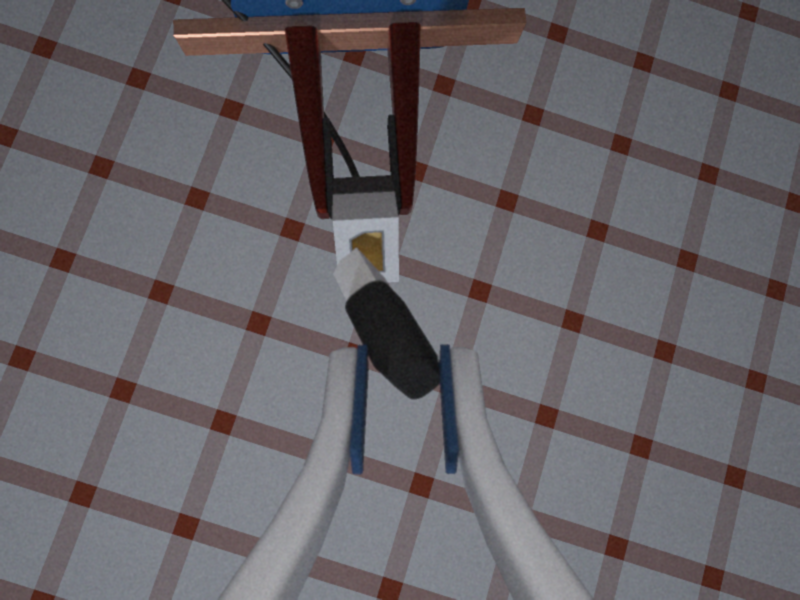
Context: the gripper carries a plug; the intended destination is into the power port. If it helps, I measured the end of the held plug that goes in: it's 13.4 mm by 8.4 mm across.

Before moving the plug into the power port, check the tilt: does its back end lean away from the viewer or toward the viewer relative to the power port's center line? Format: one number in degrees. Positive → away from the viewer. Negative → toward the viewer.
1
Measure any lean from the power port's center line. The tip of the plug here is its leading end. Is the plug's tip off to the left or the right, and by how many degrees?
The left, 18°
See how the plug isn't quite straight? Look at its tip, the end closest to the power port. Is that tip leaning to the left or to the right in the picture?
Left
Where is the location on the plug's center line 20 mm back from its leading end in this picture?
x=387, y=327
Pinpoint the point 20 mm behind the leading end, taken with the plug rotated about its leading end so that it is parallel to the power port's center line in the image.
x=360, y=331
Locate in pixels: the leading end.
x=357, y=273
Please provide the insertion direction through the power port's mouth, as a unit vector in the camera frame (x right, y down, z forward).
[-0.09, -0.66, 0.75]
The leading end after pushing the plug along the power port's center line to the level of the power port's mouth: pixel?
x=354, y=217
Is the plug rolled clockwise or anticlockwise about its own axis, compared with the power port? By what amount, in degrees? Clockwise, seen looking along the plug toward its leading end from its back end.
31 degrees anticlockwise
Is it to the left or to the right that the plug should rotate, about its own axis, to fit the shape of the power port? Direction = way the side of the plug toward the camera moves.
right
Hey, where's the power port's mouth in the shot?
x=367, y=252
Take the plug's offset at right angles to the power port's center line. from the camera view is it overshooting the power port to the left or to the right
to the left
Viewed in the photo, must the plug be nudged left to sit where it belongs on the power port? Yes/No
No
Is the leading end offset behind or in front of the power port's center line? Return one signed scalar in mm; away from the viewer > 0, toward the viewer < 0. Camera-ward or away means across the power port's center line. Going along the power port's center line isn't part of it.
-12.1
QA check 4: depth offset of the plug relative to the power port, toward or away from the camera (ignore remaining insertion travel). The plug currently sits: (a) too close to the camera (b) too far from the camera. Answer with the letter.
a
